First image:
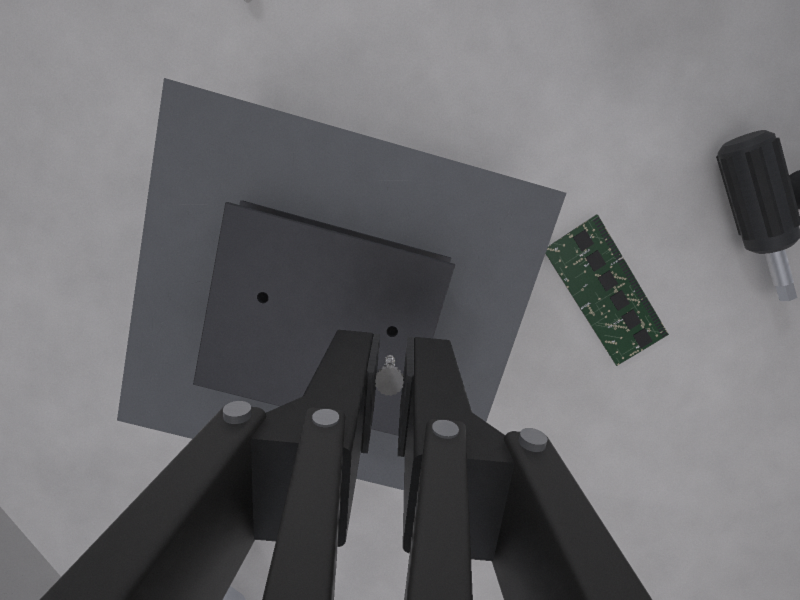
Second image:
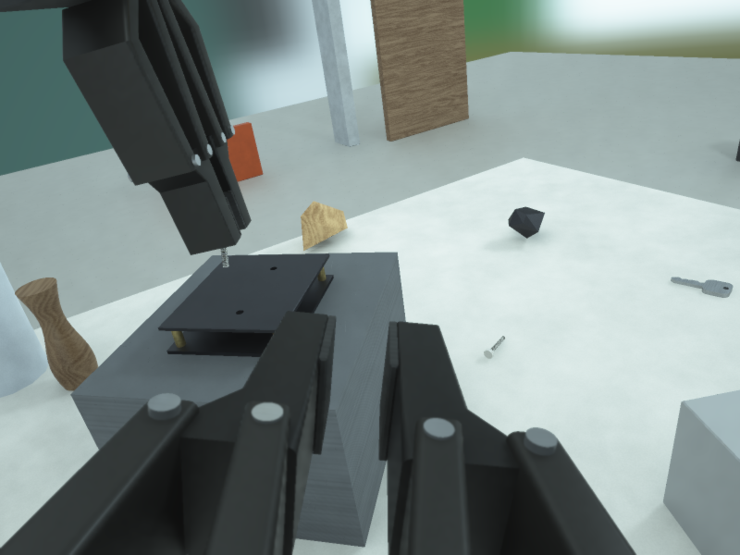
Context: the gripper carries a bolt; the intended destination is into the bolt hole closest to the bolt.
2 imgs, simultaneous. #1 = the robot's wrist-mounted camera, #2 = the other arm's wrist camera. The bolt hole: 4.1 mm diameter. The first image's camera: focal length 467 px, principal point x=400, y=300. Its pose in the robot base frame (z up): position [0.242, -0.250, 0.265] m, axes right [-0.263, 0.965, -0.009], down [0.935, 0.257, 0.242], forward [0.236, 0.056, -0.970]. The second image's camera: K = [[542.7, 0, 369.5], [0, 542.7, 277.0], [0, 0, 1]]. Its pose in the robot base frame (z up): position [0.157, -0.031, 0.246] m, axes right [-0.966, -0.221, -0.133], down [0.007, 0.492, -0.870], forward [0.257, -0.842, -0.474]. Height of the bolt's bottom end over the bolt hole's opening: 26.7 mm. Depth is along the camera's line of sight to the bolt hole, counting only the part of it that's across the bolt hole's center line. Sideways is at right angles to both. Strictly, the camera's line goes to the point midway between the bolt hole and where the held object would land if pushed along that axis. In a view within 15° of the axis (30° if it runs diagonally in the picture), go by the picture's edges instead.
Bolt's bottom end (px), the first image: x=389, y=359
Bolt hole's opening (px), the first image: x=392, y=331
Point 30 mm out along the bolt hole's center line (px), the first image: x=389, y=363
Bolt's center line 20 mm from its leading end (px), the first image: x=389, y=377
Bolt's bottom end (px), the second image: x=225, y=266
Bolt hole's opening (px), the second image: x=239, y=312
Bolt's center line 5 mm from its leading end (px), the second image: x=224, y=257
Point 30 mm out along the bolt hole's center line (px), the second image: x=224, y=260
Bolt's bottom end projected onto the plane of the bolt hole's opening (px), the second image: x=239, y=312
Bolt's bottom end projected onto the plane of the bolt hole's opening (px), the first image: x=392, y=332
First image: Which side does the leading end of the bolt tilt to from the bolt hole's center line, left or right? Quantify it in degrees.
Left, 1°
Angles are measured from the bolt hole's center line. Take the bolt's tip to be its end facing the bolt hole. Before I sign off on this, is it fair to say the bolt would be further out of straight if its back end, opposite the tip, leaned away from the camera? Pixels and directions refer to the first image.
No
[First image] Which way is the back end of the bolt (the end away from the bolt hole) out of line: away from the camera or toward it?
Toward it
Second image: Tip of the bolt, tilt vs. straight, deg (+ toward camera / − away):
-4°
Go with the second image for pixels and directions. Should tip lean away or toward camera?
toward
